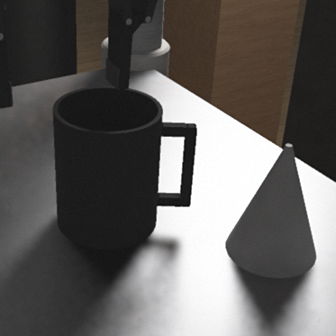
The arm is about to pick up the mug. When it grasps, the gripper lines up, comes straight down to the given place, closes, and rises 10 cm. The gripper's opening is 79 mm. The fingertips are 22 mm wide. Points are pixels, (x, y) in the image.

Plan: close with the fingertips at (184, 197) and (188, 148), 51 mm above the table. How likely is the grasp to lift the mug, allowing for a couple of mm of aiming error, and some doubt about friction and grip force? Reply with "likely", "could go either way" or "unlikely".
likely
